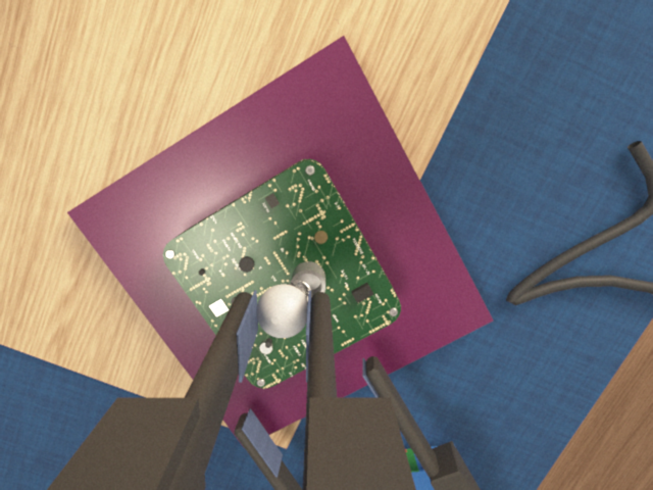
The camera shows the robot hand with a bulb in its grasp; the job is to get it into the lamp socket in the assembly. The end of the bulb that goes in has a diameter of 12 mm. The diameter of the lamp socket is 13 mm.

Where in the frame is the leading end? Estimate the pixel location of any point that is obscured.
(299, 292)

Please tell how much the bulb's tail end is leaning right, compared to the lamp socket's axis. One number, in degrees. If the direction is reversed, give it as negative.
-12

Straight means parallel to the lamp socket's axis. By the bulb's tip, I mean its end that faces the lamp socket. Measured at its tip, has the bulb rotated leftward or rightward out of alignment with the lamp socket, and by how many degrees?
Rightward, 12°

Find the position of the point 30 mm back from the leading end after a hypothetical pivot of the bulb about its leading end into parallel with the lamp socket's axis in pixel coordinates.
(295, 321)

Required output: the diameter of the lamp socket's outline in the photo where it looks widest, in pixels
28 px

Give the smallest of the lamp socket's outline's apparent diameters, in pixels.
26 px

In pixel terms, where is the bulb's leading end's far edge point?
(297, 304)

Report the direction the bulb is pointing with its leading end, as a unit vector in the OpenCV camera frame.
[0.20, -0.17, 0.96]

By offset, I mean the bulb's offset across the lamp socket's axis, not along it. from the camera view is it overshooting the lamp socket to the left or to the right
to the left

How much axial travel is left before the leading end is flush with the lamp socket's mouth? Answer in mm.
8 mm

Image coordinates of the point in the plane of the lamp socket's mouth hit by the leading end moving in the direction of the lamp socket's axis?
(299, 286)

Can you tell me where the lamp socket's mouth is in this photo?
(307, 286)

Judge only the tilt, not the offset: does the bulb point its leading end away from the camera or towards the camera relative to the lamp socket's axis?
away

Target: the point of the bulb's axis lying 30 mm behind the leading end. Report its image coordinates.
(279, 315)
